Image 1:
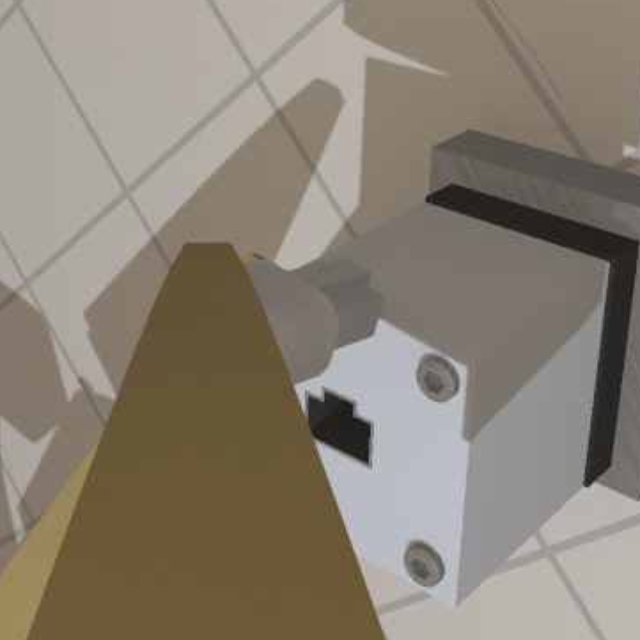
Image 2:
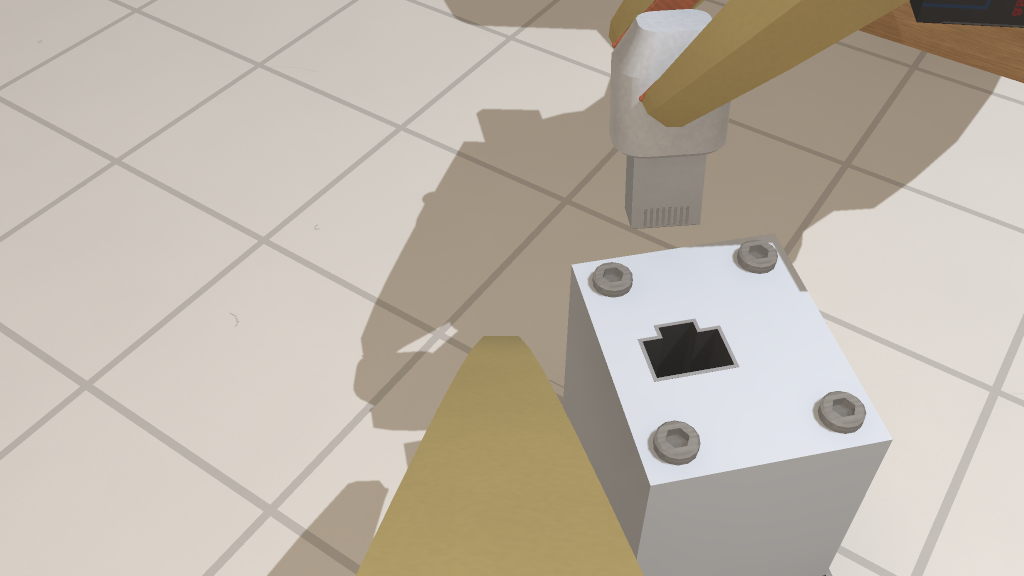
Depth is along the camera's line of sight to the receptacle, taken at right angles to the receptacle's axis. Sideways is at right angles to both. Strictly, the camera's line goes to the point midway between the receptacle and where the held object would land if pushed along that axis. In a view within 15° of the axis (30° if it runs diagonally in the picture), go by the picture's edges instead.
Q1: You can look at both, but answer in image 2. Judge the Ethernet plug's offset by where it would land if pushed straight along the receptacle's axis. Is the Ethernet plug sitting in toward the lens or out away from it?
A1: out
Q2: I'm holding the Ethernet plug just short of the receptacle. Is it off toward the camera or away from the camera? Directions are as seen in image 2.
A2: It's off away from the camera.
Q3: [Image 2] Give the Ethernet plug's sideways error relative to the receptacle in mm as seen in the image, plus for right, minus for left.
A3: -8 mm
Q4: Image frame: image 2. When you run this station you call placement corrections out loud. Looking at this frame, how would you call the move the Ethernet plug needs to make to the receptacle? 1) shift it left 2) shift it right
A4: 2
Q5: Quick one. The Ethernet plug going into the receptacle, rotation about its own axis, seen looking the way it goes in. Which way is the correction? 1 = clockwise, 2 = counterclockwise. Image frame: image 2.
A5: 2
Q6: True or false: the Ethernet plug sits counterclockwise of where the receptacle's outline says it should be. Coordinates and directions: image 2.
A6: False.
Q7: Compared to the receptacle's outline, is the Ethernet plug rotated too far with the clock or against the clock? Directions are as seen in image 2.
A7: with
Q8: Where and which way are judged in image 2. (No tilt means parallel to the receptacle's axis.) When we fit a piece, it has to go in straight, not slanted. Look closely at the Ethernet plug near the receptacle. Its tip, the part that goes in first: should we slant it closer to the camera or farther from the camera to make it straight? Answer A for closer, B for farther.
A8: B
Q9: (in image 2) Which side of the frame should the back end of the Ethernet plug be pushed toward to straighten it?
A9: Right
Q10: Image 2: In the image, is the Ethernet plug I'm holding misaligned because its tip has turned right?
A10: Yes
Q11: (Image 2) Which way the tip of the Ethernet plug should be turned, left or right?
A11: It should be turned to the left.
